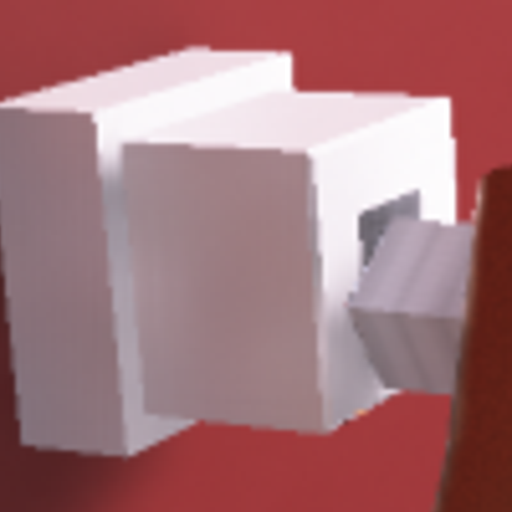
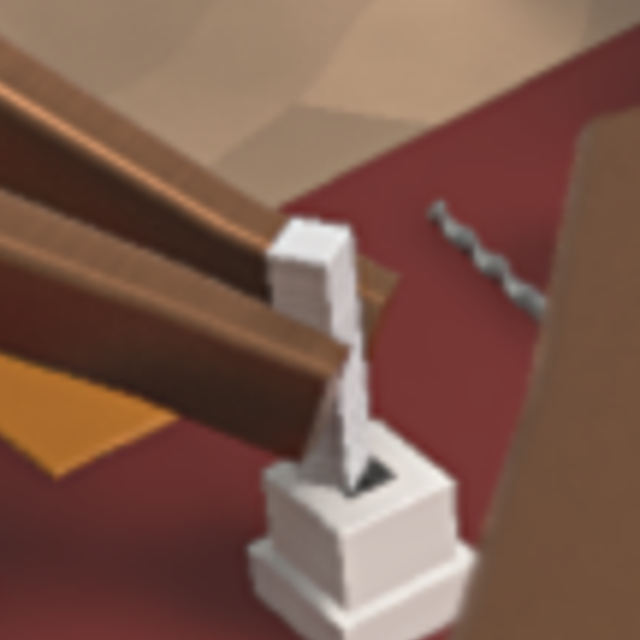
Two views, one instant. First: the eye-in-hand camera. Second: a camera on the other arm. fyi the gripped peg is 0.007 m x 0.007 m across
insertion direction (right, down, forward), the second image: [-0.06, 0.78, 0.62]
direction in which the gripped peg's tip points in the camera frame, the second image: [-0.06, 0.76, 0.65]
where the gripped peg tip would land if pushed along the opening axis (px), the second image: (334, 472)
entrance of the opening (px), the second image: (357, 474)
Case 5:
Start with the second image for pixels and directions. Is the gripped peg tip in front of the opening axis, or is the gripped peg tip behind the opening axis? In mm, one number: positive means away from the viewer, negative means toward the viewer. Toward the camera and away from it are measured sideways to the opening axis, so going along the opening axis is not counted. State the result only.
1
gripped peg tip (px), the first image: (382, 301)
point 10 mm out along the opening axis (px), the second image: (351, 409)
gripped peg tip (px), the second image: (334, 470)
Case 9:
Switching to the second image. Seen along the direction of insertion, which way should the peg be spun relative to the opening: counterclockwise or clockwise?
It should be spun clockwise.
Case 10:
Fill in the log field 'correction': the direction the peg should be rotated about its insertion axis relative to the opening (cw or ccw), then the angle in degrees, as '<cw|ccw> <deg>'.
cw 33
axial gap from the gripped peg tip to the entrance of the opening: 0 mm
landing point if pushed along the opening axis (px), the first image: (377, 301)
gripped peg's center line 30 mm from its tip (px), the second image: (312, 272)
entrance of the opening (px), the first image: (393, 260)
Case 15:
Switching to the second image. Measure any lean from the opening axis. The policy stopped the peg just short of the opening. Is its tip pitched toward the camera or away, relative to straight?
Its tip is pitched away from the camera.
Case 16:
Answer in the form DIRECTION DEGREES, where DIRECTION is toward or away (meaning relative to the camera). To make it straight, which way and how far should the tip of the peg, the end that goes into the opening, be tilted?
toward 2
